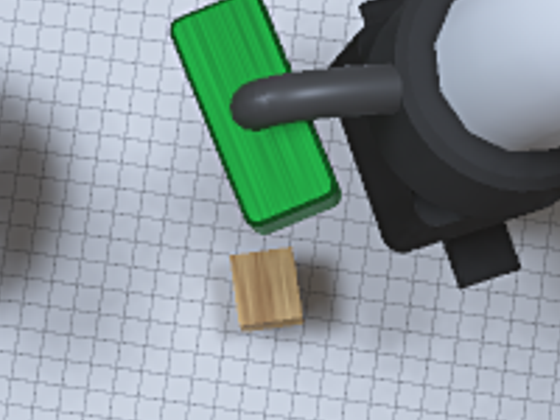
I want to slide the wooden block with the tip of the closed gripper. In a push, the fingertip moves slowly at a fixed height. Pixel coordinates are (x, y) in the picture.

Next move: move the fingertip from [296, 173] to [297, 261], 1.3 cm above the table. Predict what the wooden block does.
It slides, and turns clockwise by about 30° (seen from above).
